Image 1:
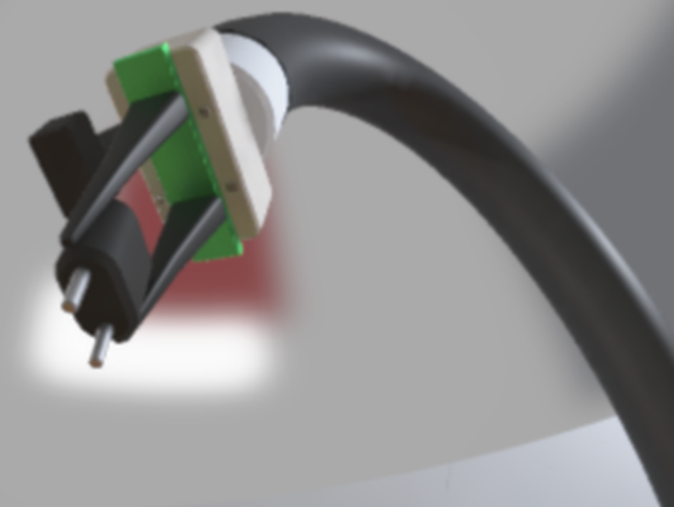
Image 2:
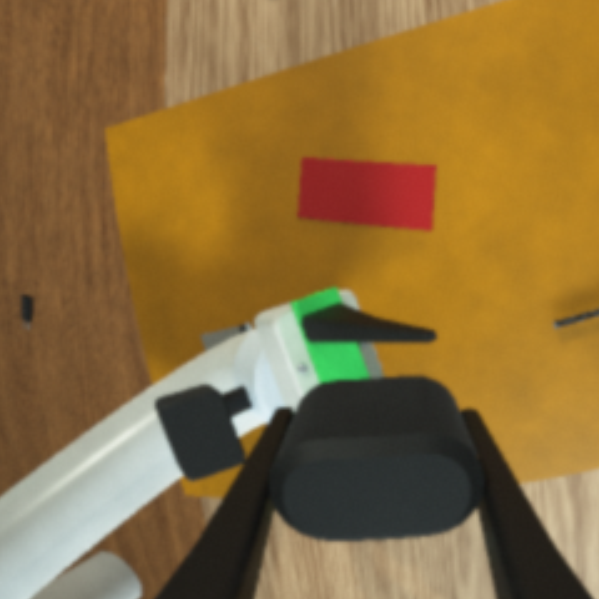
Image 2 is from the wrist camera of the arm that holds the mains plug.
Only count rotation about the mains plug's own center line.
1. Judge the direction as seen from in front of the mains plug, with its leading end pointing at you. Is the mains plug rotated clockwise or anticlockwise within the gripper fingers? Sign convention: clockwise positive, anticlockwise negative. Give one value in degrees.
4.8
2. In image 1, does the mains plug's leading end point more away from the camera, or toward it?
toward
